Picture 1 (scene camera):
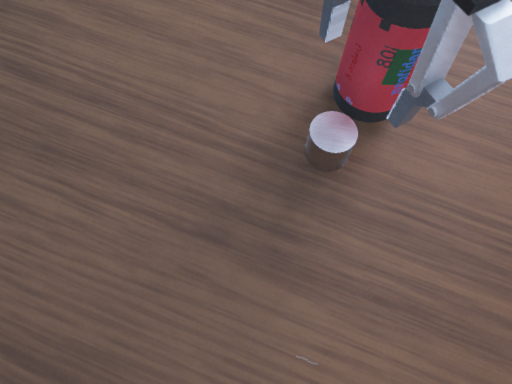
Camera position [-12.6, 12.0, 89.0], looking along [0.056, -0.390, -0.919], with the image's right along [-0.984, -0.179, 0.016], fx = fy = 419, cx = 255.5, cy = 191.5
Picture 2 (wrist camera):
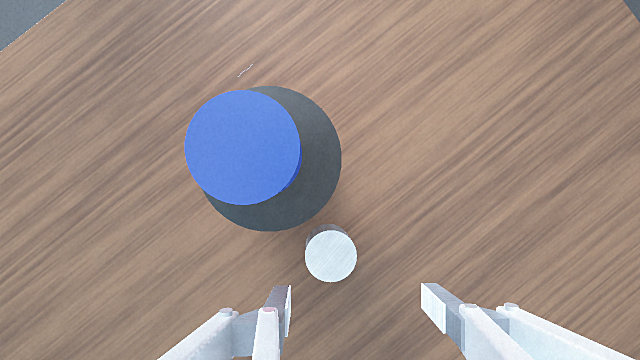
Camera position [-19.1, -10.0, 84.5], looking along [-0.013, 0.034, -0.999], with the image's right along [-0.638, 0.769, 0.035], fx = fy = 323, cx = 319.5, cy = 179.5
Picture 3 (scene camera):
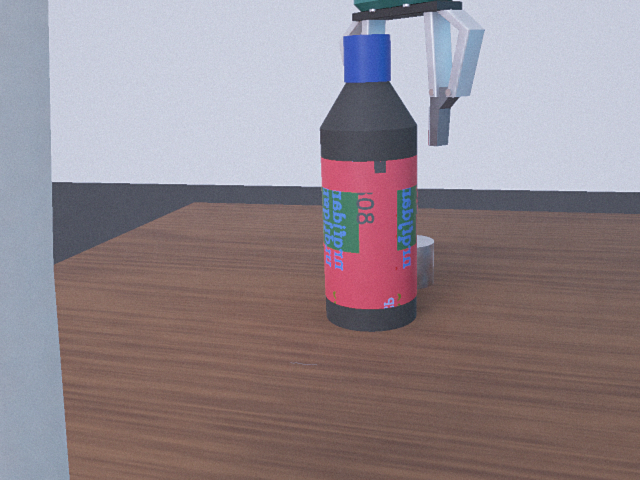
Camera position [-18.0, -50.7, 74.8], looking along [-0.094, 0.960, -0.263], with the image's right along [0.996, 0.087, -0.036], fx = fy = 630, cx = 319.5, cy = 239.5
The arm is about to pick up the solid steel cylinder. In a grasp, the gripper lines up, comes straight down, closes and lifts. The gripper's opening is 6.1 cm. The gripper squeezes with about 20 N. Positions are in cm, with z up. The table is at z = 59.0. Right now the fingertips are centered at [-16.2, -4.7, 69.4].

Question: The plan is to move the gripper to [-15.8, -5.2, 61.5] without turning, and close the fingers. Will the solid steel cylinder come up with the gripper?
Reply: Yes

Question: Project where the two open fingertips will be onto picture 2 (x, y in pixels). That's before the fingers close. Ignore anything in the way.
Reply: [288, 254] and [373, 253]

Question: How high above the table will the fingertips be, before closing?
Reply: 2.5 cm

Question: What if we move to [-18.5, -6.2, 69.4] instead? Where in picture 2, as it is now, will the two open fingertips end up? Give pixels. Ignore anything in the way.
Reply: [297, 239] and [427, 238]

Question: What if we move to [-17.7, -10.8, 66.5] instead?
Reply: [227, 186] and [337, 186]

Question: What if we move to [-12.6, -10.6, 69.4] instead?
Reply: [141, 278] and [274, 276]

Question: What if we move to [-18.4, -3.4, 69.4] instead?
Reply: [343, 278] and [471, 276]
